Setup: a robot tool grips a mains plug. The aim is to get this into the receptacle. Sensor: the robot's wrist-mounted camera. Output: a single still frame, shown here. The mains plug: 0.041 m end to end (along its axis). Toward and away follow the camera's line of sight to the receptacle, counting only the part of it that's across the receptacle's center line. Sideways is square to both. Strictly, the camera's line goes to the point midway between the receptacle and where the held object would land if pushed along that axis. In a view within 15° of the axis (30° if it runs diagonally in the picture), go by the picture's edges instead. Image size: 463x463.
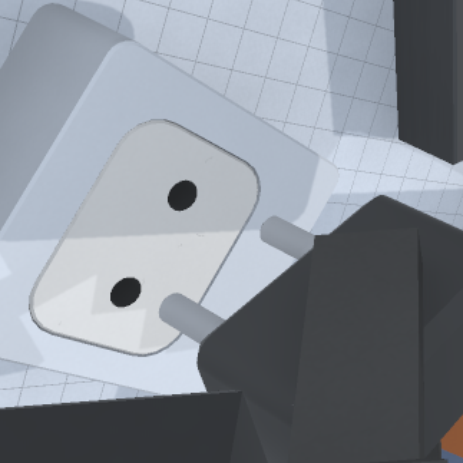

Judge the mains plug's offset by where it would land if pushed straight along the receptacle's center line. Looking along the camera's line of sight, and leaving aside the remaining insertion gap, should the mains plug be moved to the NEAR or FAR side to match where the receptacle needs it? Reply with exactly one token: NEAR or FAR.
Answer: FAR
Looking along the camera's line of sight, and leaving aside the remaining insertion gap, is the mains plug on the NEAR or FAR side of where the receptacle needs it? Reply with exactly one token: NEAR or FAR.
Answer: NEAR
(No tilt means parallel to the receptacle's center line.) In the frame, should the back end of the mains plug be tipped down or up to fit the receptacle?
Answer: down
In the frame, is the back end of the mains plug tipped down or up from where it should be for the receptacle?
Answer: up
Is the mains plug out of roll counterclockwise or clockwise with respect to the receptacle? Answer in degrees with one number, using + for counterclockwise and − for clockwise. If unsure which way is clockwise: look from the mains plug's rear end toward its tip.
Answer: -36
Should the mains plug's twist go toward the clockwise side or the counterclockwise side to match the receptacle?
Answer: counterclockwise
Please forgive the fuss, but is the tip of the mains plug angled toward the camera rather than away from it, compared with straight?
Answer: Yes
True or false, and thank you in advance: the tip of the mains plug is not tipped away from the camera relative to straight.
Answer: True
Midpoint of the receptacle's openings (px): (154, 243)
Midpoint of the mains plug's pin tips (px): (221, 265)
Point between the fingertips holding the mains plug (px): (383, 320)
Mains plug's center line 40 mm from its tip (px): (440, 387)
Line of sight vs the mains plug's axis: 50°
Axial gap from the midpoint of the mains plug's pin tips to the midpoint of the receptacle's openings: 28.8 mm
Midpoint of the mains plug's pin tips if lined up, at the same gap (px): (254, 315)
